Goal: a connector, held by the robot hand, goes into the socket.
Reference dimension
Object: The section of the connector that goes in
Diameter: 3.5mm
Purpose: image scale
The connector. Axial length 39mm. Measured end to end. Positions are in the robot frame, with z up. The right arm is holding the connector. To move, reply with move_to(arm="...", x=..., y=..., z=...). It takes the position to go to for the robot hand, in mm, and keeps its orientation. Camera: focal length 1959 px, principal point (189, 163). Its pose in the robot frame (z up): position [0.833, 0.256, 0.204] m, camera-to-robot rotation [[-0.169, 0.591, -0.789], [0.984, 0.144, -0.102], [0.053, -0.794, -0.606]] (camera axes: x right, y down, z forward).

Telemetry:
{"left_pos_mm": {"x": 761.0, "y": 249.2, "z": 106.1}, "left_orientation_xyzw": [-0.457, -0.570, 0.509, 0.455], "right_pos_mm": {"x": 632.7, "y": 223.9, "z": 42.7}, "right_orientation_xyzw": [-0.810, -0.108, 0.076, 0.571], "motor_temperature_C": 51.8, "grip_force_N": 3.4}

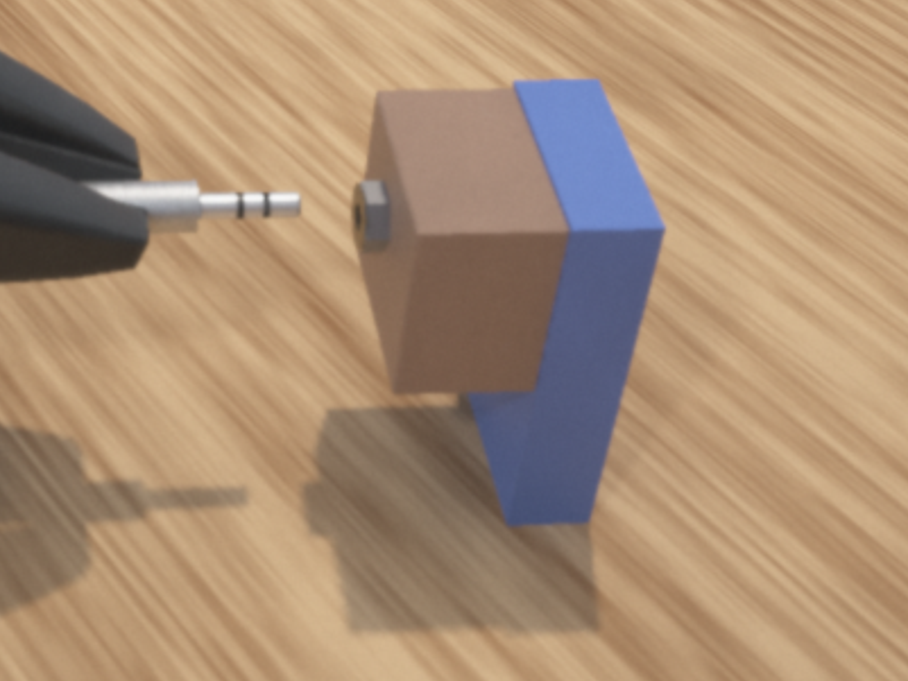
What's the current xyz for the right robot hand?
{"x": 632.7, "y": 223.9, "z": 42.7}
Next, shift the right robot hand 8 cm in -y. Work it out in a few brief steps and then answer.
Now at {"x": 632.7, "y": 223.9, "z": 42.7}
Move by {"x": 0.0, "y": -80.0, "z": 0.0}
x: 632.7 + 0.0 = 632.7
y: 223.9 - 80.0 = 143.9
z: 42.7 + 0.0 = 42.7
So: move_to(arm="right", x=632.7, y=143.9, z=42.7)
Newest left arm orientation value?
[-0.457, -0.570, 0.509, 0.455]
